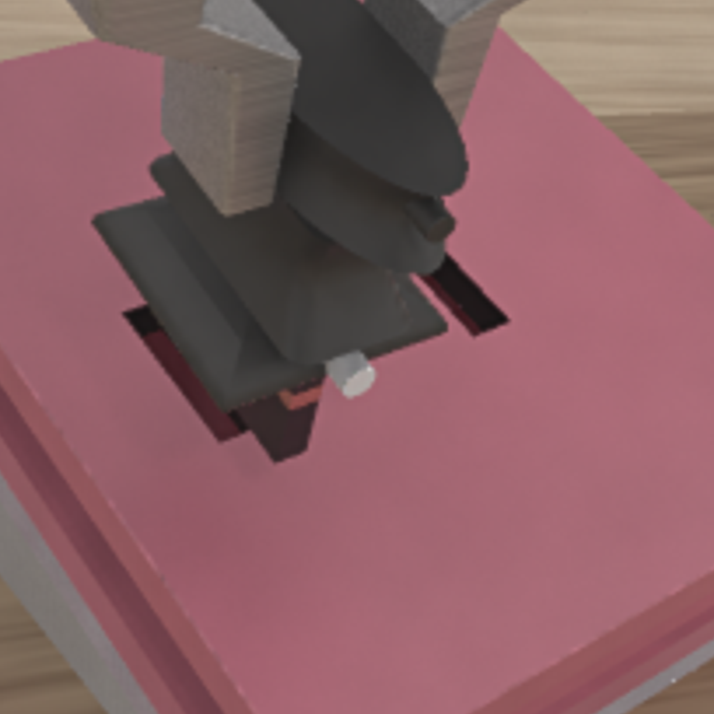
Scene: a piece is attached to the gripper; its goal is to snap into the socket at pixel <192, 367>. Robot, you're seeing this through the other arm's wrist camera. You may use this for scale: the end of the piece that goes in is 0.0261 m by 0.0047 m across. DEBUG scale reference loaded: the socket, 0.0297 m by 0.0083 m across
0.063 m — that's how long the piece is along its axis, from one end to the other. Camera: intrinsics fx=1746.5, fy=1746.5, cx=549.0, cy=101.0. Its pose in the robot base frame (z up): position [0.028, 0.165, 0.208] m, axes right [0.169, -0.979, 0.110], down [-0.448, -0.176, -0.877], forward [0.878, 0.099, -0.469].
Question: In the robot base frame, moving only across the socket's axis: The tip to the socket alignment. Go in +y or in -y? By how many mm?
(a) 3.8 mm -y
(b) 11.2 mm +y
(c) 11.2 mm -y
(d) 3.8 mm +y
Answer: b

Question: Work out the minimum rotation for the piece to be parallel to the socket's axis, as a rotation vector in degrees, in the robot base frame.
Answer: [0, 0, 0]

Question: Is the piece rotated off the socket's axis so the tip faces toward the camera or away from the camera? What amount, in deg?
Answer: 0.0°

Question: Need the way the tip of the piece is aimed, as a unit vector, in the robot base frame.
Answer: [0.13, 0.16, -0.98]

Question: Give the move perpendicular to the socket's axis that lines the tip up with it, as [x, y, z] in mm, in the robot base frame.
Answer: [14.4, 11.2, 3.7]

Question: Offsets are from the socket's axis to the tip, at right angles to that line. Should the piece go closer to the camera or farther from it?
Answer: Farther

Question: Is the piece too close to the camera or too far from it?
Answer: Too close

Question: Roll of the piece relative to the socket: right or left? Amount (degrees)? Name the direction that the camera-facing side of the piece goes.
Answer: left, 2.7°

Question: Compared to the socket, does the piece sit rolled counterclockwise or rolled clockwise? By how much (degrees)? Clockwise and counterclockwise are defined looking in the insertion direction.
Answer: clockwise, 2.7°

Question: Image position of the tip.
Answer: [244, 397]

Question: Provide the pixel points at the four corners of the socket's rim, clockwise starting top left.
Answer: [120, 312], [167, 296], [267, 423], [219, 443]

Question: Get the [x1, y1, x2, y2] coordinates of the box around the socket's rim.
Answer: [120, 296, 267, 443]

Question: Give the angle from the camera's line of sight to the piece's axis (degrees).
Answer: 42.3°

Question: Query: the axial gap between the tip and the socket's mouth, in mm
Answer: 13.6 mm

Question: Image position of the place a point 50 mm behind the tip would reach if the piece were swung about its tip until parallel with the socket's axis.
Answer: [300, 128]

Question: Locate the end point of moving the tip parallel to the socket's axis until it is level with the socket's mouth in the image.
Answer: [231, 459]
